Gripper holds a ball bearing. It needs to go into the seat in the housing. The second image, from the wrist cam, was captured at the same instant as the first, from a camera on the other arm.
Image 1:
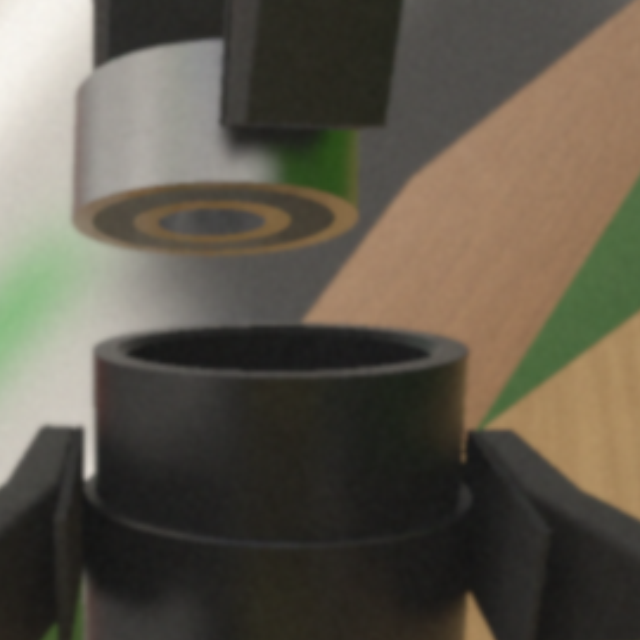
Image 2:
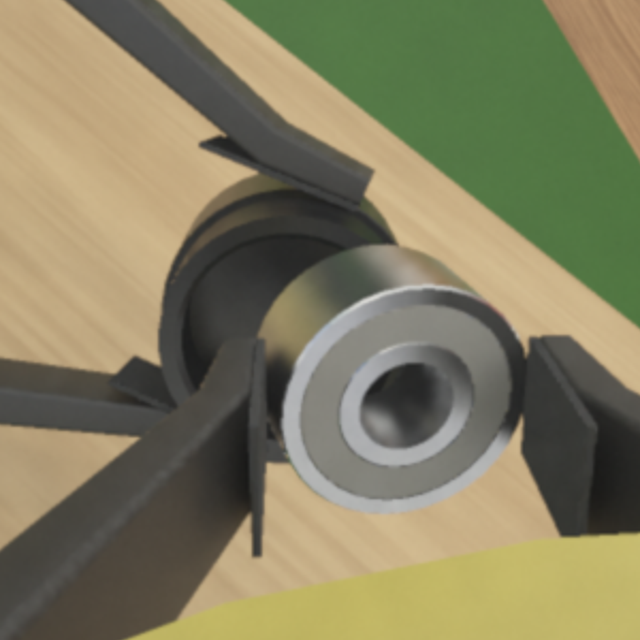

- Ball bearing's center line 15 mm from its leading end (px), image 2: [405, 405]
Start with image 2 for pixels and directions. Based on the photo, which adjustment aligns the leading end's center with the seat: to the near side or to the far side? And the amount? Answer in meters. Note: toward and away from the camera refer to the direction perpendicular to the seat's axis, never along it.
Far side, 0.001 m
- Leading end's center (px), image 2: [367, 356]
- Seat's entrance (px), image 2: [286, 344]
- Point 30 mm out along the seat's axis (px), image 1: [279, 65]
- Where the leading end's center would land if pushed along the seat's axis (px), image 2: [361, 329]
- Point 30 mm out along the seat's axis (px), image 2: [285, 413]
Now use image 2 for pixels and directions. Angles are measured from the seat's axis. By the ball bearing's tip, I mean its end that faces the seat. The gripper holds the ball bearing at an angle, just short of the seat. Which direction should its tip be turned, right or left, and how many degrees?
Right, 14 degrees
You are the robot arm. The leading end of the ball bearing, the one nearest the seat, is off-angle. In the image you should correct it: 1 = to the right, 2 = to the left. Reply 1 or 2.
1
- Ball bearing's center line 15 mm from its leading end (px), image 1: [214, 98]
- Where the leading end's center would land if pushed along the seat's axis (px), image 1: [210, 334]
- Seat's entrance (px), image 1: [273, 345]
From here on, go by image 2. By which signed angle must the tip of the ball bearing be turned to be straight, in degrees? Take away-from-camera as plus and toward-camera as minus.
+10°
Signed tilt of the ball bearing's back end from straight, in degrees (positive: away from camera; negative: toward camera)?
+10°
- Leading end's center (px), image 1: [211, 222]
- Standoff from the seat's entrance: 0.013 m
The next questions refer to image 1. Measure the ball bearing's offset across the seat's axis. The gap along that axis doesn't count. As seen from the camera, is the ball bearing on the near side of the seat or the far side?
far
